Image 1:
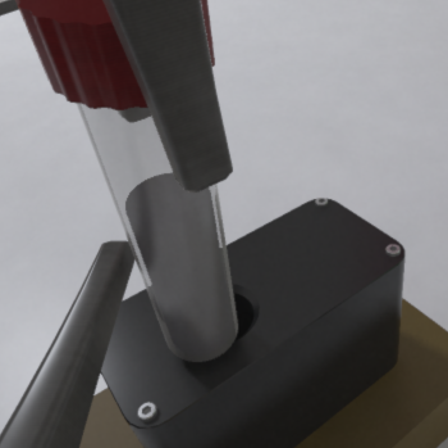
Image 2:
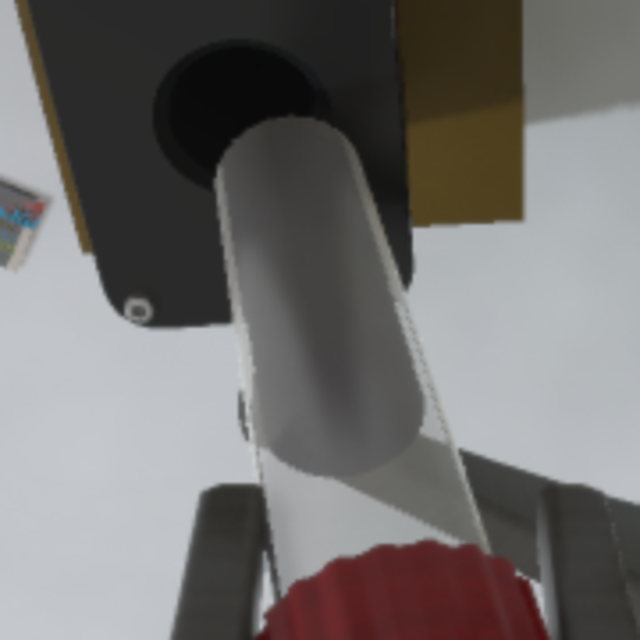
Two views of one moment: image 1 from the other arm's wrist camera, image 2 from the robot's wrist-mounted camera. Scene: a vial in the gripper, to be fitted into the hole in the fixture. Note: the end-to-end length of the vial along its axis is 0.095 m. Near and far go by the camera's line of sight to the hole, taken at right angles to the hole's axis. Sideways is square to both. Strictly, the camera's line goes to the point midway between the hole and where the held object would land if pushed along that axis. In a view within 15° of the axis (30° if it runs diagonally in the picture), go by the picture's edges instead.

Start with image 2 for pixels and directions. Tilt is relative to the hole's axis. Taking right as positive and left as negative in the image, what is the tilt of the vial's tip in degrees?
-10°
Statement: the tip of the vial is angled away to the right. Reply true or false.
false
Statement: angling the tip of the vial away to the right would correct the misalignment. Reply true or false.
true
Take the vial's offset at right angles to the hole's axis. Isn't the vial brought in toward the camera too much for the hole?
No
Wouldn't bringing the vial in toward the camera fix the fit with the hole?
Yes
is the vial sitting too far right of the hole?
yes
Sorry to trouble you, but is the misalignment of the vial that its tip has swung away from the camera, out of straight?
Yes
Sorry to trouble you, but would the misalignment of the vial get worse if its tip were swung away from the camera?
Yes
